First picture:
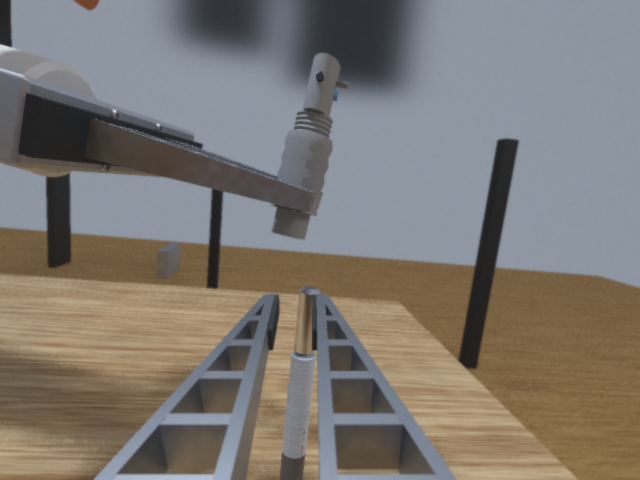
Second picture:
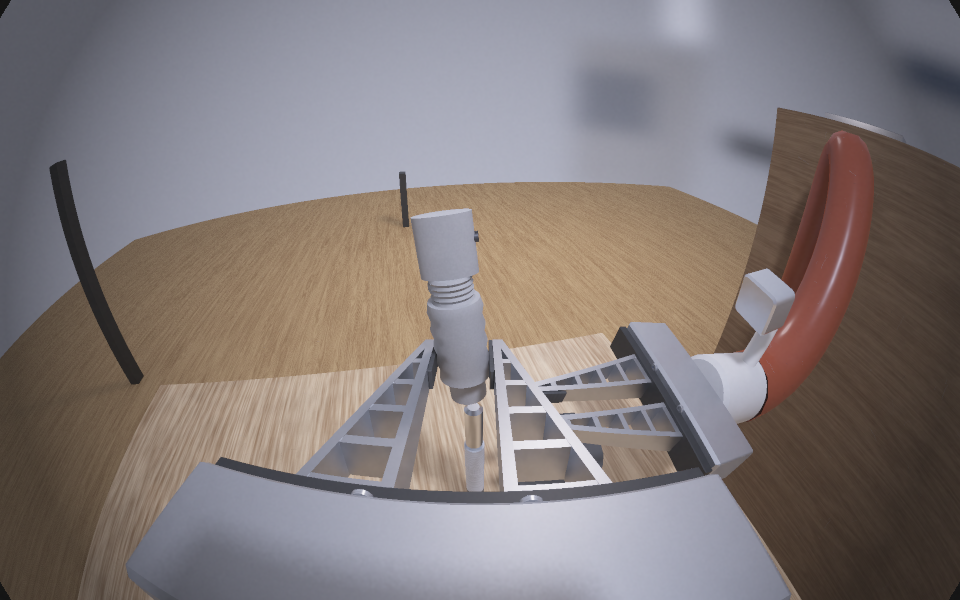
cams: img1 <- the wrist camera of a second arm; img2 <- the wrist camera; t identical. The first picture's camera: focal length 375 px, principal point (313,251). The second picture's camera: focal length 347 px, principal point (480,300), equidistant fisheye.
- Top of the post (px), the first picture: (310,287)
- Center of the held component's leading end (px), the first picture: (288,235)
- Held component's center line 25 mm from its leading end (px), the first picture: (300,182)
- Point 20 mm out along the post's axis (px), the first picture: (314,245)
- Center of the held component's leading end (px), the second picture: (468,393)
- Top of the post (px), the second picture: (473,406)
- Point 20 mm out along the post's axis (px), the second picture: (473,378)
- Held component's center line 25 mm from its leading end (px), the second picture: (460,345)
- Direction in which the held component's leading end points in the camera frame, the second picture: [0.11, 0.91, 0.40]
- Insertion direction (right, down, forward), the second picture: [0.00, 0.86, 0.50]
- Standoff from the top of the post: 22.6 mm
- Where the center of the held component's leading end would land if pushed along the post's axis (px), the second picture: (469,425)
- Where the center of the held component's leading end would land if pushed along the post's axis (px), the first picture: (284,283)

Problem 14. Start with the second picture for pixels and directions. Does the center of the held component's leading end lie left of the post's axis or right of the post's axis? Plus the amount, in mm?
2.0 mm left

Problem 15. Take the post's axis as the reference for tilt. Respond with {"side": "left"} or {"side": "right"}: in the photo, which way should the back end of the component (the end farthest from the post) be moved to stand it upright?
{"side": "right"}

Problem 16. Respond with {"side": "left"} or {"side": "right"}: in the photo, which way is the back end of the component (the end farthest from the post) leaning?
{"side": "left"}

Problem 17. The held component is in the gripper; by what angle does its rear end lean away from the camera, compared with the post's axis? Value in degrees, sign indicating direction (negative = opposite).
7

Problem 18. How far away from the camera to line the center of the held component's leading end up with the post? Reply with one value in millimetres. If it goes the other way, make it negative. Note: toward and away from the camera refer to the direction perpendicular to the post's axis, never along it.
12.7

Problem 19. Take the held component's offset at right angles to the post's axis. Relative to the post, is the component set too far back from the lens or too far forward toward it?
Too far forward toward the lens, 12.7 mm.

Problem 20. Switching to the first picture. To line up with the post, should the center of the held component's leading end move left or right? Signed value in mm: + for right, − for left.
12.4

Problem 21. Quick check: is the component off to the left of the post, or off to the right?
It's off to the left.
